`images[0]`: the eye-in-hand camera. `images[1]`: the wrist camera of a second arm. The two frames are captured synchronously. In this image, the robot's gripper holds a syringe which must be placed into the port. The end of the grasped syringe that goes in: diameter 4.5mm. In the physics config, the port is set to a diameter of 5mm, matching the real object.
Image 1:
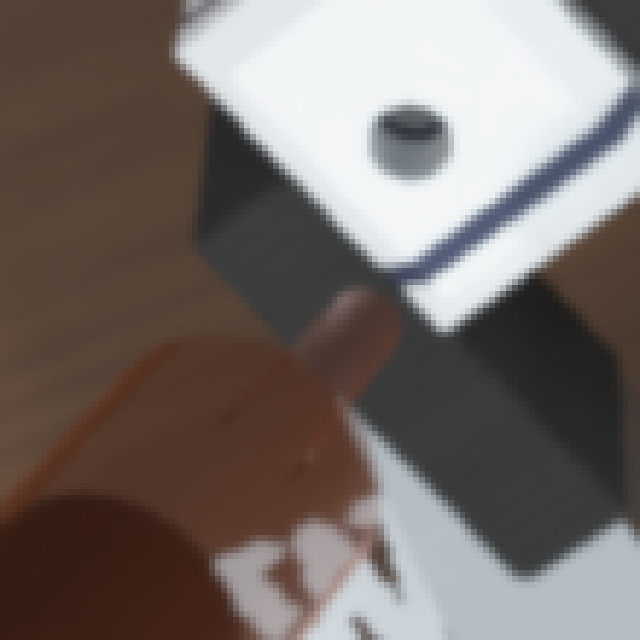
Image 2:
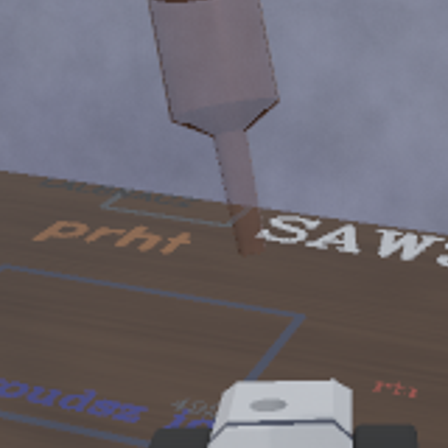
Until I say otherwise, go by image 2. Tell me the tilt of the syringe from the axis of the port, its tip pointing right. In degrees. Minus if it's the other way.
8

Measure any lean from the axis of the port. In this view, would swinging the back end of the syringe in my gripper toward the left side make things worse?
Yes

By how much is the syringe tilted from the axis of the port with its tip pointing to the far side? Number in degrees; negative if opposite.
-14

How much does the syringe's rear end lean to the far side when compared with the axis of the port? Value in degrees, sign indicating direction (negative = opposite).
14

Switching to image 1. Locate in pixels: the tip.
(368, 321)

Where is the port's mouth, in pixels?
(409, 143)

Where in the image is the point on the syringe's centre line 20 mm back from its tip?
(229, 483)

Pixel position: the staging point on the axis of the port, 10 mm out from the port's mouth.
(400, 222)

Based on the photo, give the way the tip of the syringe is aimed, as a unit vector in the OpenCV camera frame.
[0.48, -0.34, 0.81]

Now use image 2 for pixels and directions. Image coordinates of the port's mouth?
(268, 405)

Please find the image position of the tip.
(253, 253)

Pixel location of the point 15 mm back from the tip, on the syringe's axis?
(230, 140)

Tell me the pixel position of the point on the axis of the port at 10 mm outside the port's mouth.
(265, 332)

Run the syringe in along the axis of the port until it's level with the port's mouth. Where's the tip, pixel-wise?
(259, 404)

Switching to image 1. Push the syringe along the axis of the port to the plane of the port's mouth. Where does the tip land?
(389, 150)

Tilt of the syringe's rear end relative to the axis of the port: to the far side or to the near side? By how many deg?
2 deg to the near side
